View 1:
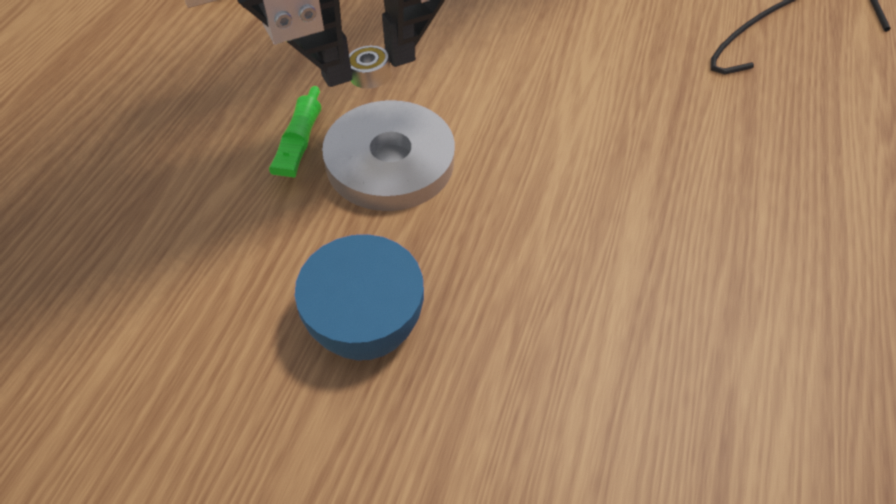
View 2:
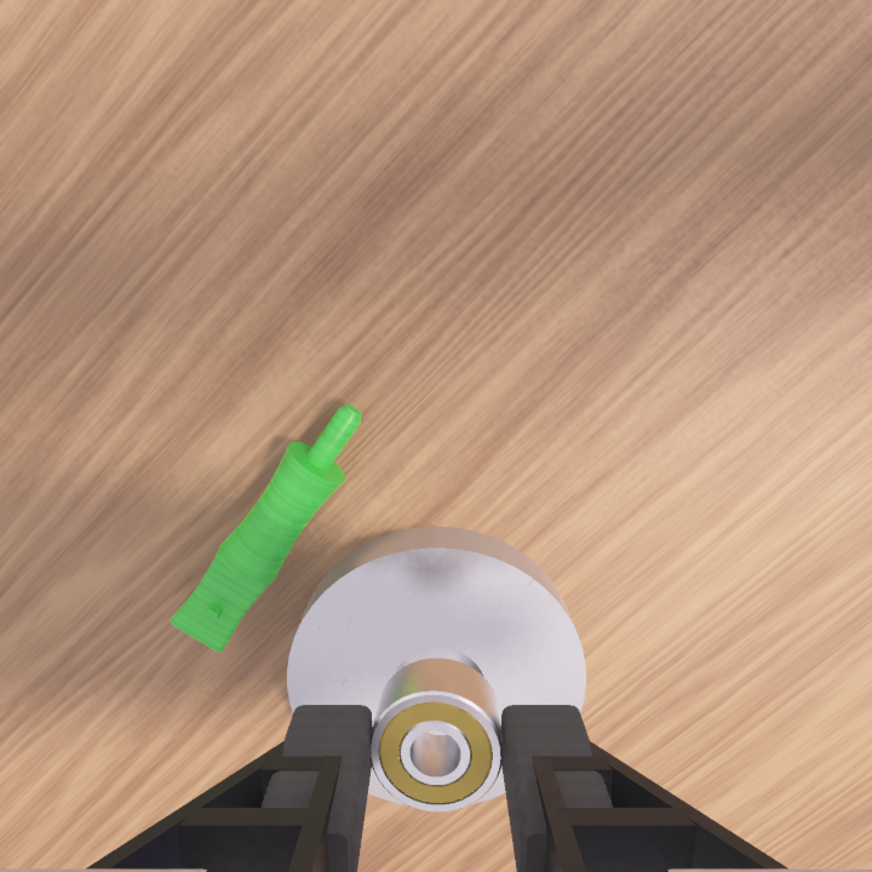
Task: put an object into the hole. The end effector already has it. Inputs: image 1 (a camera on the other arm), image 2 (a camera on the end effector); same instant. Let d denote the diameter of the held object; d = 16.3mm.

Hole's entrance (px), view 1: (390, 146)
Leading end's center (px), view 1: (370, 75)
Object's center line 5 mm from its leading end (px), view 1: (368, 64)
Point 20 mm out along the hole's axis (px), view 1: (387, 109)
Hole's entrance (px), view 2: (438, 690)
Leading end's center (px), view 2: (439, 714)
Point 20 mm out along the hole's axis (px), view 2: (439, 778)
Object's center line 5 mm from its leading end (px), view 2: (436, 739)
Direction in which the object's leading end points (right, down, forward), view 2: [0.06, -0.17, 0.98]
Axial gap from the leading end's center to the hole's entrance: 0.0250 m
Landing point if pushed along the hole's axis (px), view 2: (438, 614)
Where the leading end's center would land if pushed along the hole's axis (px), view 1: (375, 123)

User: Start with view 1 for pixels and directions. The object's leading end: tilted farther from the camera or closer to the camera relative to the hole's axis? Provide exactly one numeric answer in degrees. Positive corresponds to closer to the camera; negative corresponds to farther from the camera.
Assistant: 3

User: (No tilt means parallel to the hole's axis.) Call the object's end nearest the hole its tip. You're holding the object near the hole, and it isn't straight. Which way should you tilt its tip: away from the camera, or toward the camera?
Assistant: away

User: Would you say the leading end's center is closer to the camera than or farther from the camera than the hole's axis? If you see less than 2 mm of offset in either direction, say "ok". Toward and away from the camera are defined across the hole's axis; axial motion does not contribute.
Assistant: Farther

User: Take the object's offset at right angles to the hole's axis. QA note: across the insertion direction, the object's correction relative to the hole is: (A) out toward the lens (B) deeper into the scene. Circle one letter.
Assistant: A

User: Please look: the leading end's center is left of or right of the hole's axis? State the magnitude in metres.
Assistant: Left, 0.0052 m

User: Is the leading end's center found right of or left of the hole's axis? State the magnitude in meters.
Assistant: Left, 0.0052 m

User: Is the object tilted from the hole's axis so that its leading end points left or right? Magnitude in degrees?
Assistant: Right, 5 degrees

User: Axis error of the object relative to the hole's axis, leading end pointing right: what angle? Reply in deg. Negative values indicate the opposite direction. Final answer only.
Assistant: 5
